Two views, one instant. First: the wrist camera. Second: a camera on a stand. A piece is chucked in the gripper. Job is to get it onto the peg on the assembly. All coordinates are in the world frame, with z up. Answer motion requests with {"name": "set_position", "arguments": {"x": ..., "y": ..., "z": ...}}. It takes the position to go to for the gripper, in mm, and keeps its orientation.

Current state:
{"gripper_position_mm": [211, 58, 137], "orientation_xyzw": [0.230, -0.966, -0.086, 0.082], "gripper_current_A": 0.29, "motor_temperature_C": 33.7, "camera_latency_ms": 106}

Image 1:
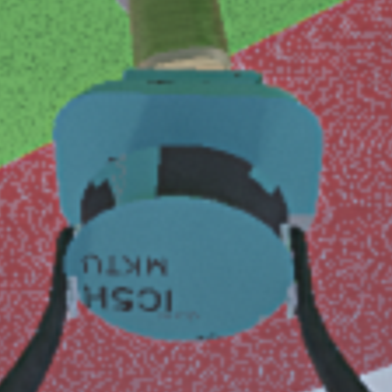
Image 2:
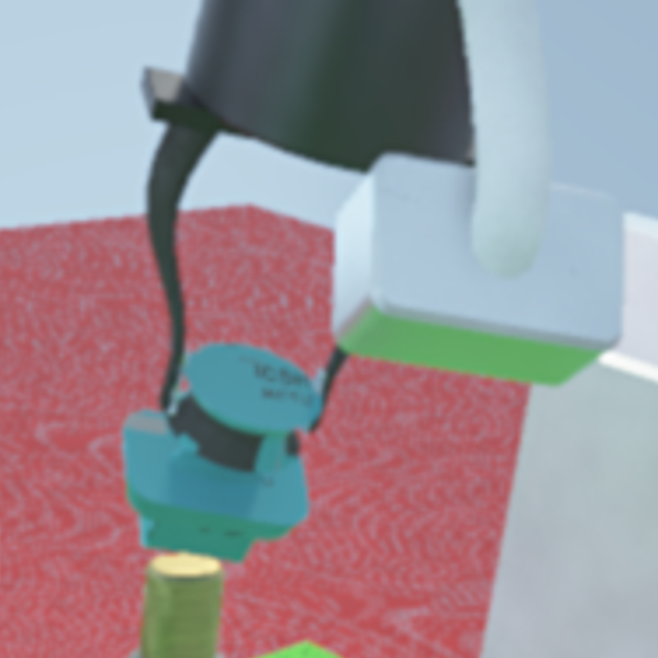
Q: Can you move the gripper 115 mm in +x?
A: {"name": "set_position", "arguments": {"x": 326, "y": 58, "z": 137}}
